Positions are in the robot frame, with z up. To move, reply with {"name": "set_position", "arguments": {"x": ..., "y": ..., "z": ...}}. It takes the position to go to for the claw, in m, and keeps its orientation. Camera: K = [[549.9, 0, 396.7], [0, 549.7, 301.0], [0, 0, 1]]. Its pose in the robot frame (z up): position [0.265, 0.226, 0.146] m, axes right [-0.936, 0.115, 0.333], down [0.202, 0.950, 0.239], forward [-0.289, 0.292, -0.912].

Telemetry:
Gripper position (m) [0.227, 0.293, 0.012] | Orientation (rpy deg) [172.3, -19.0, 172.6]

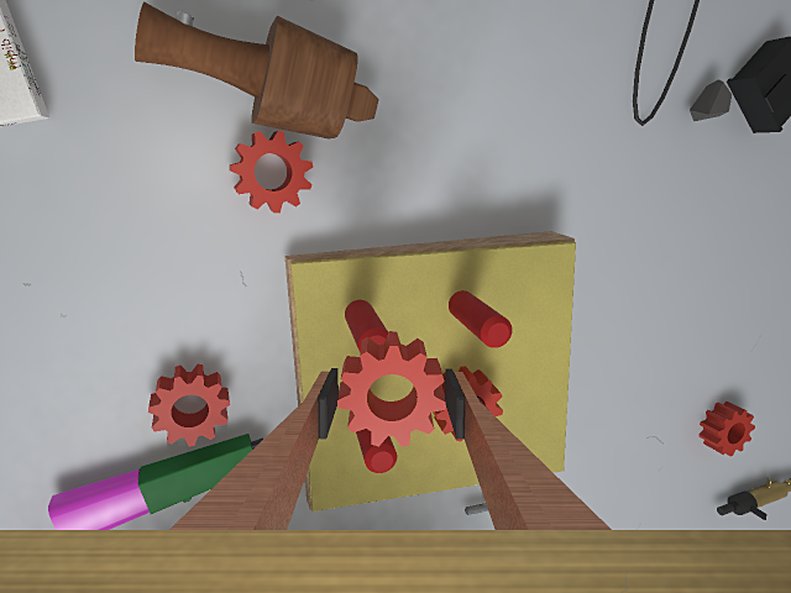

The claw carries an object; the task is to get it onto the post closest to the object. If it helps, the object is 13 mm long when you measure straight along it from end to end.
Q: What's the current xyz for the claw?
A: [0.227, 0.293, 0.012]
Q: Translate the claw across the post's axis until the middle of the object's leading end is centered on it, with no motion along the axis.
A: {"name": "set_position", "arguments": {"x": 0.227, "y": 0.291, "z": 0.012}}
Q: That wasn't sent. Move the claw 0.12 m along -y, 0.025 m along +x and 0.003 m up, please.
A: {"name": "set_position", "arguments": {"x": 0.252, "y": 0.173, "z": 0.015}}
